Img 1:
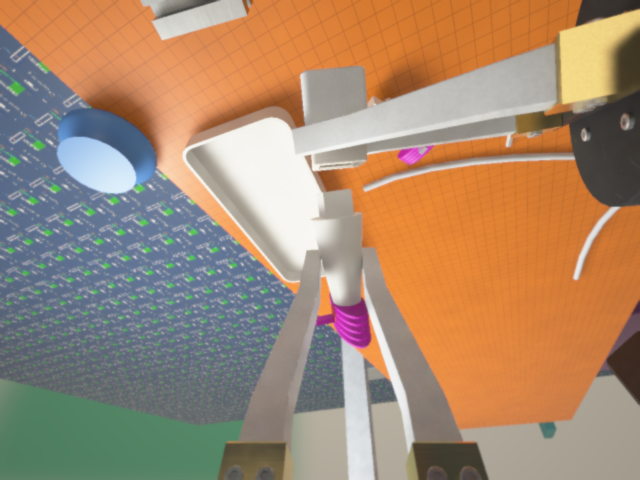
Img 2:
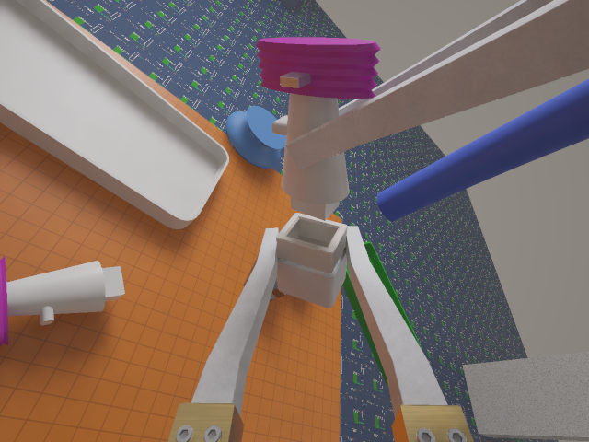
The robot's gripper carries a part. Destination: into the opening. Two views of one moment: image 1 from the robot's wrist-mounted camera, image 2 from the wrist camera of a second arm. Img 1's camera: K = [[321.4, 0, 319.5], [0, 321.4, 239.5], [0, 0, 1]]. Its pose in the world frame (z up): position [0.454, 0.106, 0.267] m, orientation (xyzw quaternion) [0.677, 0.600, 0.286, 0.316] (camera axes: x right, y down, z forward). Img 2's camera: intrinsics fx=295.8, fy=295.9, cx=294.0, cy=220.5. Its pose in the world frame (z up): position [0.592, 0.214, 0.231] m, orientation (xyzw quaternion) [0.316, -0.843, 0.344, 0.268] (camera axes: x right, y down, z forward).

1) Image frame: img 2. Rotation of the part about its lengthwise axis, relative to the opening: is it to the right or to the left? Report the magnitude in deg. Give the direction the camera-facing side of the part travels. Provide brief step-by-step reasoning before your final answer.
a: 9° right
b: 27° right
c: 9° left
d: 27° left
Across its tip, its midline runs from (299, 202) to (331, 213)
Matched to the opening, that would run from (298, 204) to (332, 212)
So it's rolled about 9° to the left
=> c
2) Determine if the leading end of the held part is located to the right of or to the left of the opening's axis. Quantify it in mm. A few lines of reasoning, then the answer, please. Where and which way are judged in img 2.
Tip at (314, 208), opening at (312, 230)
Gap along the axis ≈ 11.3 mm
Pushed straight in, it lands at (314, 226)
Its miss has a component of 2.5 px to the right
Scale that way ≈ 2.02 px/mm
Offset = 2.5 / 2.02 = 1.2 mm
=> Right, 1.2 mm
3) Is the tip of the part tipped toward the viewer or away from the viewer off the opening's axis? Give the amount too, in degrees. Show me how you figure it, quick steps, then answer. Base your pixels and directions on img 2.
Tip at (314, 208)
50 mm back along its center line: (312, 99)
If it were straight, that would be at (315, 97)
The difference has a component of 1.5 px toward the viewer
At about 0.69 px/mm, that's 1.5 / 0.69 = 2.2 mm
Its back end leans asin(2.2 / 50) = 3° that way, so its tip points away from the viewer
=> Away, 3°
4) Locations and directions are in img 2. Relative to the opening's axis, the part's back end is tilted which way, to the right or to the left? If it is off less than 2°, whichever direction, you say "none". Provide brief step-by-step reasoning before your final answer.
Tip at (314, 208)
50 mm back along its center line: (312, 99)
If it were straight, that would be at (315, 97)
The difference has a component of 2.9 px to the left
At about 2.67 px/mm, that's 2.9 / 2.67 = 1.1 mm
Its back end leans asin(1.1 / 50) = 1° that way, so its tip points to the right
=> none
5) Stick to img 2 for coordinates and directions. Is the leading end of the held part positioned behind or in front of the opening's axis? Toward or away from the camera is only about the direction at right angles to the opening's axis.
Behind
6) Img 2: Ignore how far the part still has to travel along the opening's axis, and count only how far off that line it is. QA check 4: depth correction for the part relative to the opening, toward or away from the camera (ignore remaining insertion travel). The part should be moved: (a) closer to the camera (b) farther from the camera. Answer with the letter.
a
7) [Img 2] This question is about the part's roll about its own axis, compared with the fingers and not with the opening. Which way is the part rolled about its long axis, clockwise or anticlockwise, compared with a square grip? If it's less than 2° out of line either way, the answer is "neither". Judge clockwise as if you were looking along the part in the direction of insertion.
Clockwise
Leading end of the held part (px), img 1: (332, 191)
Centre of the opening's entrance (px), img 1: (337, 166)
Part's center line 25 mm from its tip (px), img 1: (339, 243)
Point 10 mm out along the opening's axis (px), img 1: (339, 187)
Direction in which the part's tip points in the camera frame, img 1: [-0.14, -0.98, -0.14]
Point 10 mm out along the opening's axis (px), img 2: (312, 214)
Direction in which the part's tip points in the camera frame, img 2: [0.06, 0.78, 0.62]
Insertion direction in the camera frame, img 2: [0.03, 0.81, 0.59]
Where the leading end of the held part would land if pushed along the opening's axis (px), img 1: (330, 167)
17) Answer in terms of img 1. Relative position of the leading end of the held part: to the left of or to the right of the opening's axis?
Left
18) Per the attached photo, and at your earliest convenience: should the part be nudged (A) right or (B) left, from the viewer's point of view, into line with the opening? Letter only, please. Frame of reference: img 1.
A
